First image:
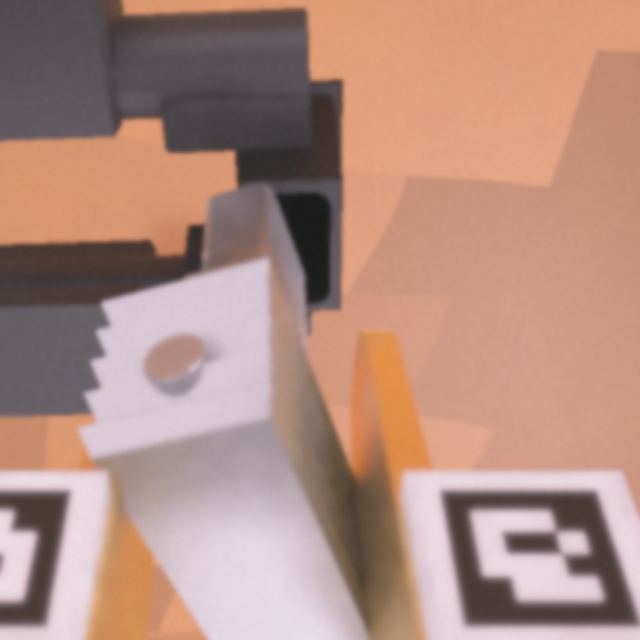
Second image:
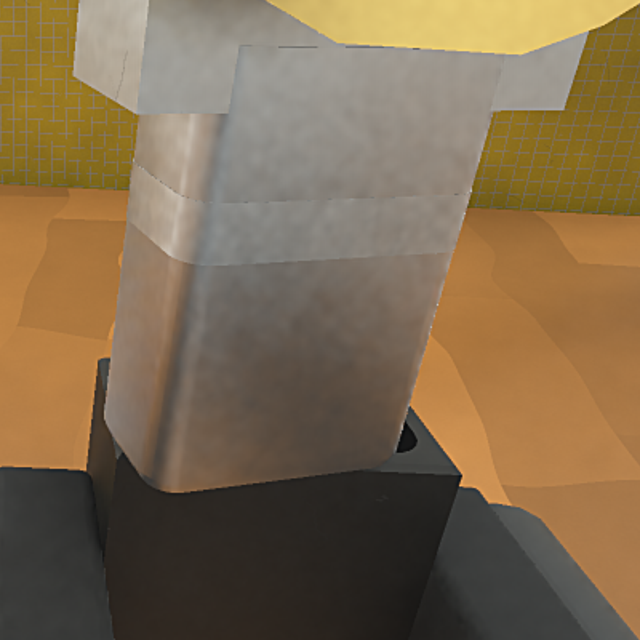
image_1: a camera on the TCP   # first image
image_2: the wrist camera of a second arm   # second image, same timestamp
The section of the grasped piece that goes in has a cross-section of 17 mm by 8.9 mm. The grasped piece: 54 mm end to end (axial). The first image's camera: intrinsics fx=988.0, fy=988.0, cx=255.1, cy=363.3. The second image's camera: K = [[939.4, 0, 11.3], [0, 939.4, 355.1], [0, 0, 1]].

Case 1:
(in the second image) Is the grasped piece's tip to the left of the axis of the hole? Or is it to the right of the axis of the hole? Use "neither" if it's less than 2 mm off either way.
neither
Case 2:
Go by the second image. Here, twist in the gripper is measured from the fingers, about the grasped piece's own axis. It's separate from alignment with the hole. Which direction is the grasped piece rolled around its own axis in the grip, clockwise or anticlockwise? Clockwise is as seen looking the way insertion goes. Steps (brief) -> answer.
Across its tip, its midline runs from (126, 455) to (357, 429)
Square in the fingers, that would run from (117, 433) to (375, 450)
So it's rolled about 18° anticlockwise
Answer: anticlockwise
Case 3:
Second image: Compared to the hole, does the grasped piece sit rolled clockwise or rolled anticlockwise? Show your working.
Across its tip, its midline runs from (126, 455) to (357, 429)
Matched to the hole, that would run from (117, 436) to (373, 447)
So it's rolled about 16° anticlockwise
Answer: anticlockwise
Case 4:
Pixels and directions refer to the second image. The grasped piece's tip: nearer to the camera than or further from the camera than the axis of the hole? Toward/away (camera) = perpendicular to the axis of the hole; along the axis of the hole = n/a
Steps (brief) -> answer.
The second image: tip at (246, 441), hole at (265, 407)
The first image: tip at (256, 238), hole at (292, 251)
Let g be the gap along the axis, d the offset away from the second image's camera, and s the offset to the right in the second image
s ≈ -0.8 mm
In the second image it looks -2.4 mm out along the axis: 0.88 g + 0.47 d = -2.4
In the first image it looks -4.7 mm across the axis (right is positive): 0.94 d - 0.34 s = -4.7
Solving: g = 0.1 mm, d = -5.3 mm
Answer: nearer
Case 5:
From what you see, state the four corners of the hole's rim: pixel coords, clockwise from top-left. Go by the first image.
(251, 194), (331, 191), (330, 303), (257, 306)
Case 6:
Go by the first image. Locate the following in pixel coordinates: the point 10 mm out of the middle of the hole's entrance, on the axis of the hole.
(295, 298)
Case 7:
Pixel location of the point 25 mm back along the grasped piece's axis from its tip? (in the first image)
(256, 365)
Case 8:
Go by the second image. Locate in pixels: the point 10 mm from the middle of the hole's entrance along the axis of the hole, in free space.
(294, 268)
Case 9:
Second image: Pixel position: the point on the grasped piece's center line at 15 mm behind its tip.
(291, 212)
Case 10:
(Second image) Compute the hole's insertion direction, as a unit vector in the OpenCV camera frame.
[-0.06, 0.89, 0.46]
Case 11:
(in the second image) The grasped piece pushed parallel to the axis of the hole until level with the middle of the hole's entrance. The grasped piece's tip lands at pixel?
(245, 443)
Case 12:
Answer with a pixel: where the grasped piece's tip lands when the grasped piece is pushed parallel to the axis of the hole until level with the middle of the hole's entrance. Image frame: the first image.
(256, 237)
